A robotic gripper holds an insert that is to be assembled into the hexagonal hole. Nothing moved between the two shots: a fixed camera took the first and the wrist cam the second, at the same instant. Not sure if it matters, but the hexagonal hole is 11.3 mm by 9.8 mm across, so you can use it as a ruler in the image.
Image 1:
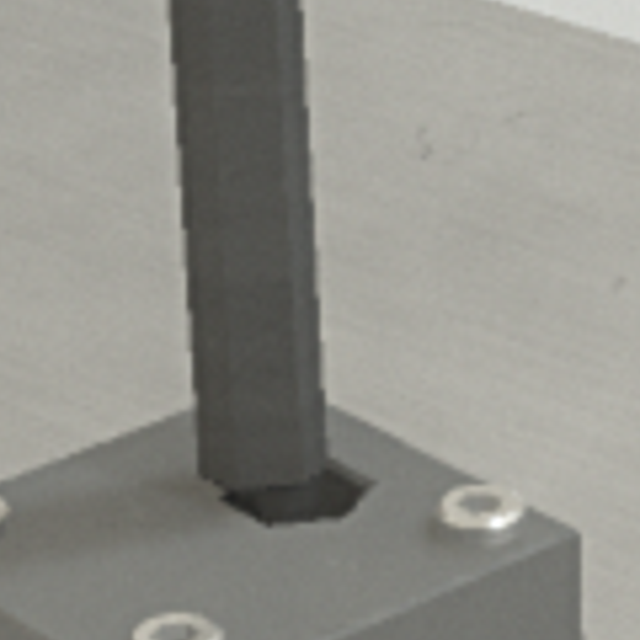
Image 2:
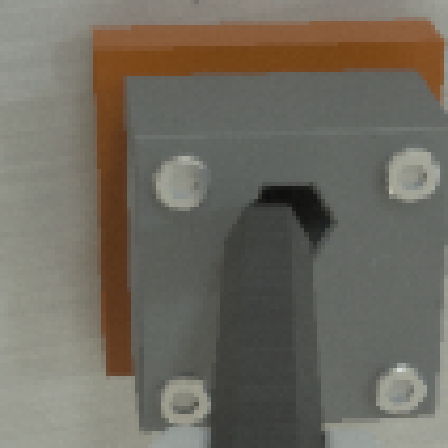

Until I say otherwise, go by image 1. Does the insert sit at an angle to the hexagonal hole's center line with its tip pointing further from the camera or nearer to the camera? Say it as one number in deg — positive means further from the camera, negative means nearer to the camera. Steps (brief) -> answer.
Tip at (264, 477)
30 mm back along its center line: (241, 112)
If it were straight, that would be at (243, 131)
The difference has a component of 23.7 px further from the camera
At about 4.89 px/mm, that's 23.7 / 4.89 = 4.8 mm
Its back end leans asin(4.8 / 30) = 9° that way, so its tip points nearer to the camera
Answer: -9

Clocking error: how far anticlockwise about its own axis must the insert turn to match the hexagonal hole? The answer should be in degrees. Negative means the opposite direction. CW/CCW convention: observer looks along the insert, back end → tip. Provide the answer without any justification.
0

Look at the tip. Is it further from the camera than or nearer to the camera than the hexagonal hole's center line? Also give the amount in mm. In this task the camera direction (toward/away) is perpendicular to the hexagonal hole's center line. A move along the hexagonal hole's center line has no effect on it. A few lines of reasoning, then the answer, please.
Image 1: tip at (264, 477), hexagonal hole at (298, 490)
Image 2: tip at (267, 239), hexagonal hole at (287, 225)
Let g be the gap along the axis, d the offset away from image 1's camera, and s the offset to the right in image 1
s ≈ -2.6 mm
In image 1 it looks 1.3 mm out along the axis: 0.89 g + 0.46 d = 1.3
In image 2 it looks 0.8 mm out along the axis: 0.42 g - 0.75 d - 0.52 s = 0.8
Solving: g = 0.8 mm, d = 1.2 mm
Answer: 1.2 mm further
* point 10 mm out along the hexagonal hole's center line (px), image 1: (291, 378)
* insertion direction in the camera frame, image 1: [0.01, 0.92, 0.40]
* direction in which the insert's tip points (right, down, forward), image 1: [0.03, 0.97, 0.25]
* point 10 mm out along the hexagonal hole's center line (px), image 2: (299, 258)
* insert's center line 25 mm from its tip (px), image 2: (267, 312)
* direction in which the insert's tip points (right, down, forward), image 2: [0.00, -0.34, 0.94]
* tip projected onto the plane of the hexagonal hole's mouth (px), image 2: (266, 236)
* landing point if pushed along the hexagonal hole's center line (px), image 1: (264, 486)

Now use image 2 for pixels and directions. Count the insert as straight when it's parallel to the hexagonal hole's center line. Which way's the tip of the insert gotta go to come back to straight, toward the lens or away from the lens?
Toward

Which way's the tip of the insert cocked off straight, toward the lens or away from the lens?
Away
